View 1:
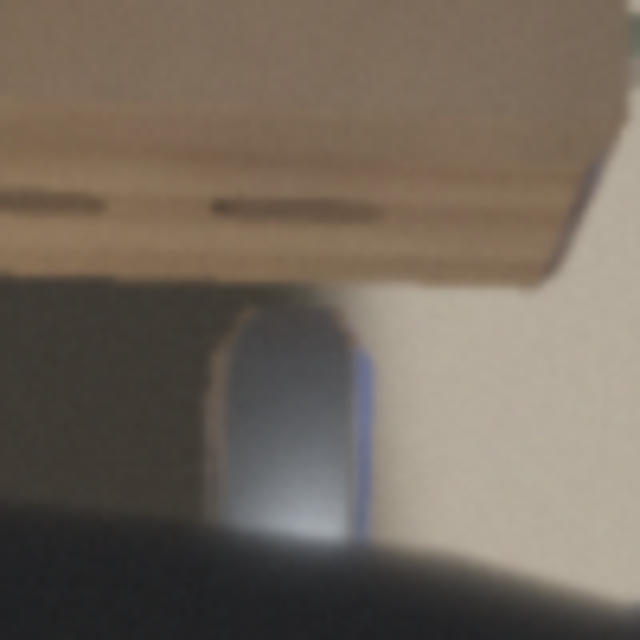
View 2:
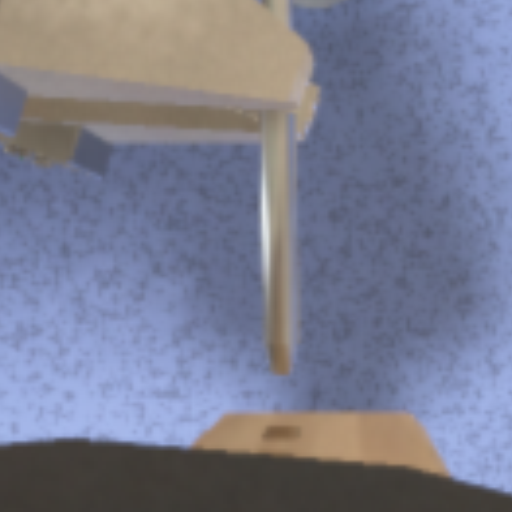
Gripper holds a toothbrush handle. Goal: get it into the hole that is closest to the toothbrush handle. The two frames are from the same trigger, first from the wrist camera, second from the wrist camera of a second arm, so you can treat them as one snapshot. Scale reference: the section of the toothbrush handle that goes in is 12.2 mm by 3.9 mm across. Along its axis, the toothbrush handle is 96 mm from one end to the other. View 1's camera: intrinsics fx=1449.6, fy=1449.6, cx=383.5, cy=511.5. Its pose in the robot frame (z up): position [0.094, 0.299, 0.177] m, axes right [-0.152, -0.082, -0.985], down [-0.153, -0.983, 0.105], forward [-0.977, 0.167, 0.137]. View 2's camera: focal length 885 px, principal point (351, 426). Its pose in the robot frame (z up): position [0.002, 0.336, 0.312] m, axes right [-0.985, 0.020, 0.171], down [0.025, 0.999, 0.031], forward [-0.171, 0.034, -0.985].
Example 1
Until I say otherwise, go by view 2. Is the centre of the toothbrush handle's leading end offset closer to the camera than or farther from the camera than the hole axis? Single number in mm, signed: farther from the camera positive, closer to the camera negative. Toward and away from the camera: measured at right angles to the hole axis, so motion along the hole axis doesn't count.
0.0
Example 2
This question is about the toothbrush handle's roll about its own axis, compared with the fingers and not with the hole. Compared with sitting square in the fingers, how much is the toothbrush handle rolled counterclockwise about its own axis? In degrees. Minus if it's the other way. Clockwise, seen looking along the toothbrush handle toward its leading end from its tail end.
0
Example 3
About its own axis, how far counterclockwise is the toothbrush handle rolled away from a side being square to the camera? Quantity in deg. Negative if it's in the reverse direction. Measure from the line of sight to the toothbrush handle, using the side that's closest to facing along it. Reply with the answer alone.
-4
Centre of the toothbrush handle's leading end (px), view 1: (294, 311)
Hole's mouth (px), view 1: (298, 210)
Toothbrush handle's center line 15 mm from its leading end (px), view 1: (287, 509)
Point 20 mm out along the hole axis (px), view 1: (288, 470)
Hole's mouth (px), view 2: (282, 432)
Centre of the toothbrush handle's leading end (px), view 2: (282, 372)
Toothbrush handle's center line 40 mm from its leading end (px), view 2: (278, 50)
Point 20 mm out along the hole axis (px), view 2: (281, 278)
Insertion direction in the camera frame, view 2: [0.00, 0.99, 0.14]
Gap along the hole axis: 7.9 mm
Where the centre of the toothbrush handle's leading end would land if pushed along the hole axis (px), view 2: (282, 432)
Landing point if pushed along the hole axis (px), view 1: (298, 210)
